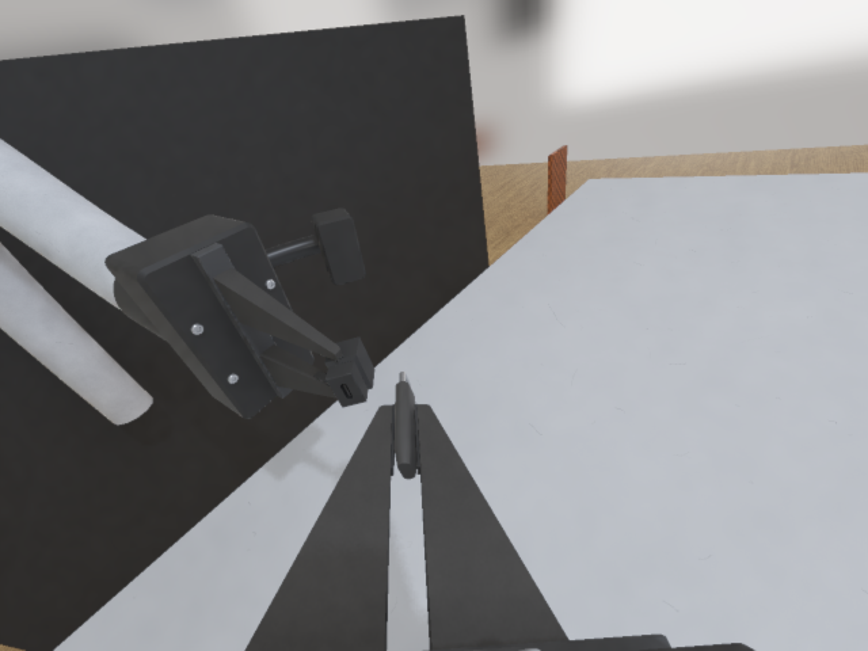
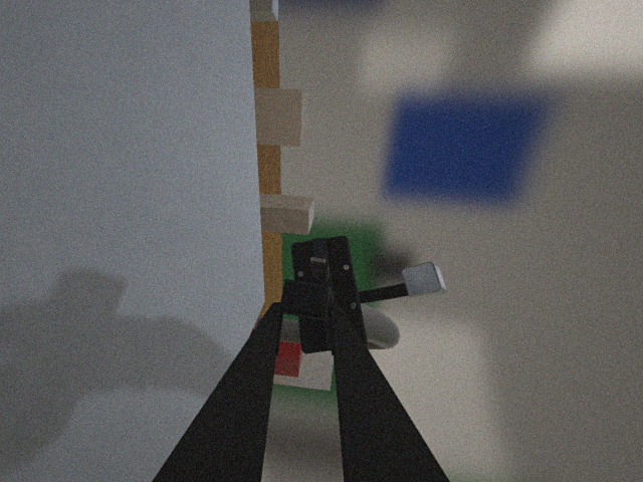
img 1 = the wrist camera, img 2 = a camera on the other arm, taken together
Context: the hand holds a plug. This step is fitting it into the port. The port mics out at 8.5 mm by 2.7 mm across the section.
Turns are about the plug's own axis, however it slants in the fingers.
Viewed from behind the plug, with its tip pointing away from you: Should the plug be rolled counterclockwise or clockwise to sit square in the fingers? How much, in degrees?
19 degrees clockwise
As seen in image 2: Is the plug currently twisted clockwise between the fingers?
Yes
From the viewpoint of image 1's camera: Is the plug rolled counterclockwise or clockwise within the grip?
Counterclockwise
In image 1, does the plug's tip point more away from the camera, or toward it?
Away
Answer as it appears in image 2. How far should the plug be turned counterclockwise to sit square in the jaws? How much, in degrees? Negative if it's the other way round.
19
